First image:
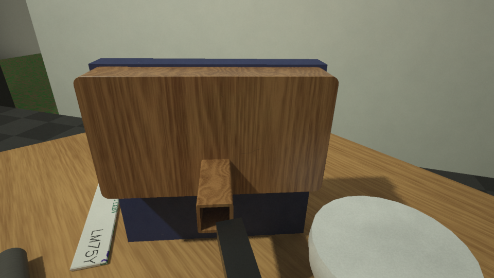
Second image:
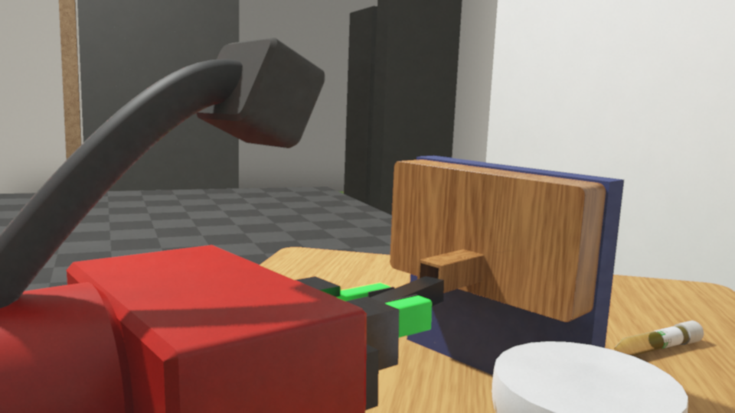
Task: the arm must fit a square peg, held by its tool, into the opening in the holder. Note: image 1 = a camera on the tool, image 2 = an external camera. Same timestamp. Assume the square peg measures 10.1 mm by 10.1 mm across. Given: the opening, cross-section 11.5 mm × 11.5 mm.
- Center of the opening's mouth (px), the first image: x=215, y=218
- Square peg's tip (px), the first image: x=229, y=229
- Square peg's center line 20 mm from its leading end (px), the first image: x=240, y=272
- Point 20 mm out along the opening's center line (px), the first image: x=214, y=261
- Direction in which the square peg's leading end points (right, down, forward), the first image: [-0.24, -0.42, 0.87]
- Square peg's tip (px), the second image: x=434, y=288
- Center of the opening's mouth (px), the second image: x=428, y=277
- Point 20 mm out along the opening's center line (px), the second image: x=400, y=284
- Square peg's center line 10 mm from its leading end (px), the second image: x=423, y=293
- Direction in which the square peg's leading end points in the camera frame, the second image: [0.60, -0.11, 0.79]
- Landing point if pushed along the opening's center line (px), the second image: x=437, y=287
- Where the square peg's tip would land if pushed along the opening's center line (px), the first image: x=229, y=225

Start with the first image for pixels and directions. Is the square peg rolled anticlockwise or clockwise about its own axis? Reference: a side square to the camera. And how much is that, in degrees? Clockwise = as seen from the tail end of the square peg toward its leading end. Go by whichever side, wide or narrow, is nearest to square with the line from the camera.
Clockwise, 8°

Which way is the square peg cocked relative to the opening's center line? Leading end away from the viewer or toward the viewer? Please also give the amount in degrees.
0°

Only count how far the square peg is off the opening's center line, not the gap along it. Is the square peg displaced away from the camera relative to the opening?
Yes

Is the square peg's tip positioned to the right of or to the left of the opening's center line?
Right

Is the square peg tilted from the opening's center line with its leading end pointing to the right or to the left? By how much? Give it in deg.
Left, 9°

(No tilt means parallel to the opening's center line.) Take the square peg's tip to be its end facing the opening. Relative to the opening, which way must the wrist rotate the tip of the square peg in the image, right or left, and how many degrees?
Right, 9 degrees

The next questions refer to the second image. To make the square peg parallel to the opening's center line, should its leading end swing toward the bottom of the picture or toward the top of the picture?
Down
